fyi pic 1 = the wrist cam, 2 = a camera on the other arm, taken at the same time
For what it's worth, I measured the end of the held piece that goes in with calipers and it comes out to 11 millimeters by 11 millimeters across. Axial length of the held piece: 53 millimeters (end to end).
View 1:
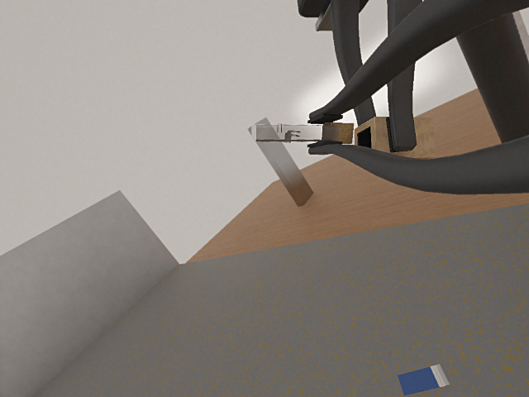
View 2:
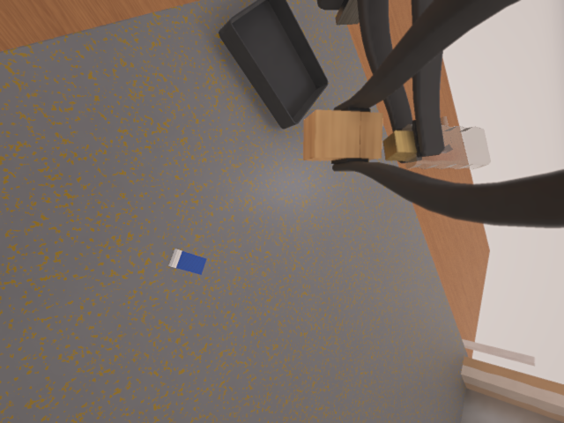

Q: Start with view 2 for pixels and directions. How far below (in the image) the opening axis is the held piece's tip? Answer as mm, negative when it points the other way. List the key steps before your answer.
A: Tip at [389, 146], opening at [371, 139]
Gap along the axis ≈ 6.5 mm
Pushed straight in, it lands at [377, 145]
Its miss has a component of 6.7 px down in the image
Scale that way ≈ 2.06 px/mm
Offset = 6.7 / 2.06 = 3.3 mm
Answer: 3.3
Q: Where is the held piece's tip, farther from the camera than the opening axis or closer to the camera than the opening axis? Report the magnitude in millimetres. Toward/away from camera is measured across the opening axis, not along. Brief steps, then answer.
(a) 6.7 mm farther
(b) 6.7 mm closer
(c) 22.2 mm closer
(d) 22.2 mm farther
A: View 2: tip at [389, 146], opening at [371, 139]
View 1: tip at [348, 133], opening at [364, 142]
Let g be the gap along the axis, d the offset away from view 2's camera, and s the offset downward in view 2
s ≈ 3.3 mm
In view 2 it looks 8.9 mm out along the axis: 0.88 g - 0.47 d + 0.01 s = 8.9
In view 1 it looks -5.0 mm across the axis (down is positive): 0.93 d + 0.38 s = -5.0
Solving: g = 6.5 mm, d = -6.7 mm
Answer: b
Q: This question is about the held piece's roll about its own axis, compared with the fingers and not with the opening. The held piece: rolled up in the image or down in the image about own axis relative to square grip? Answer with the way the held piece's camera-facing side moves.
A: up
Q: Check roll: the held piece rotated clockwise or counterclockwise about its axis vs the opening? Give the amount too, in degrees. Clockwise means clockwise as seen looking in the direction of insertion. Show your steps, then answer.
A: Across its tip, its midline runs from [388, 136] to [391, 156]
Matched to the opening, that would run from [390, 135] to [389, 156]
So it's rolled about 18° clockwise
Answer: 18° clockwise
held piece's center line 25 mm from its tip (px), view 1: [305, 132]
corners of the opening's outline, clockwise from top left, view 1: [357, 134], [370, 127], [371, 151], [358, 156]
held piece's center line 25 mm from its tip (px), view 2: [434, 147]
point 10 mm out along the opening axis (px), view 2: [389, 139]
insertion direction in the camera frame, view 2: [-0.98, 0.02, -0.18]
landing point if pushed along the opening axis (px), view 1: [359, 133]
